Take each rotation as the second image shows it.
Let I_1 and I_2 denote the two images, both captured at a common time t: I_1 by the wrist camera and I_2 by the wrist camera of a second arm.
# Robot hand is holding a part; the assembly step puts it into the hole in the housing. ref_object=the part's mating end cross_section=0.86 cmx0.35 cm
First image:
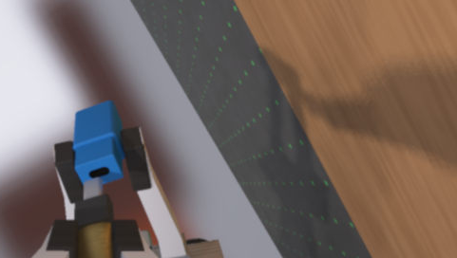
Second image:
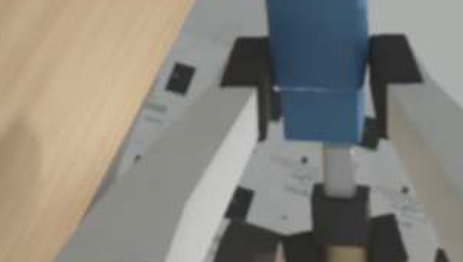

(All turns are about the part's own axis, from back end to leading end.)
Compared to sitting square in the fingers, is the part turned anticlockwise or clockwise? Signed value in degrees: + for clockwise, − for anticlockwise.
21
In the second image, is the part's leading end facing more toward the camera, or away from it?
toward
